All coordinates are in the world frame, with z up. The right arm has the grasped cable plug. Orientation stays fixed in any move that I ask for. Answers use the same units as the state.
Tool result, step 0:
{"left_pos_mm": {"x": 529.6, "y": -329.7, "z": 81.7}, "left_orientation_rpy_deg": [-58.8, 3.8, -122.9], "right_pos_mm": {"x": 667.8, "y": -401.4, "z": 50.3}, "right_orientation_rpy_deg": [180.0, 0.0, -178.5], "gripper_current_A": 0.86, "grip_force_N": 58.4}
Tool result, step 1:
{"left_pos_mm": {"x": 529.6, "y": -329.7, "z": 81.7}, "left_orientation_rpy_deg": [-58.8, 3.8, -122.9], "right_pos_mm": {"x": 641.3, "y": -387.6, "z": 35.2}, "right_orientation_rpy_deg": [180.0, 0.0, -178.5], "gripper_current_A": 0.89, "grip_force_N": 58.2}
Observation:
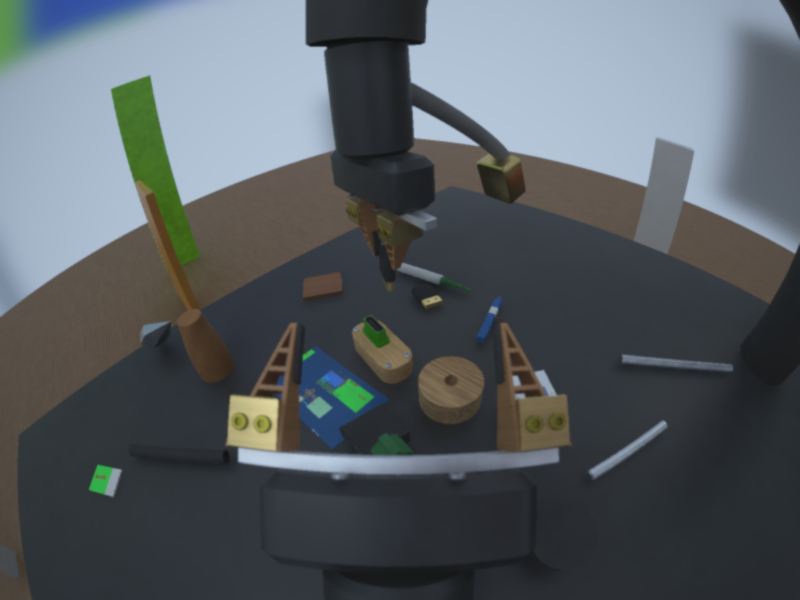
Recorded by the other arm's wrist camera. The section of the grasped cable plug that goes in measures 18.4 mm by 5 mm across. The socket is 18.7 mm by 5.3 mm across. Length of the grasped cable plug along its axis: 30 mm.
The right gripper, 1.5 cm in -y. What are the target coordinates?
{"x": 641.3, "y": -402.6, "z": 35.2}
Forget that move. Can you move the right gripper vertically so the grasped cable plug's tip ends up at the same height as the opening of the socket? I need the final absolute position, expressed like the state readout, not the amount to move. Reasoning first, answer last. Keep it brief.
Now at {"x": 641.3, "y": -387.6, "z": 35.2}
Move by {"x": 0.0, "y": 0.0, "z": -18.2}
x: 641.3 + 0.0 = 641.3
y: -387.6 + 0.0 = -387.6
z: 35.2 - 18.2 = 17.0
=> {"x": 641.3, "y": -387.6, "z": 17.0}
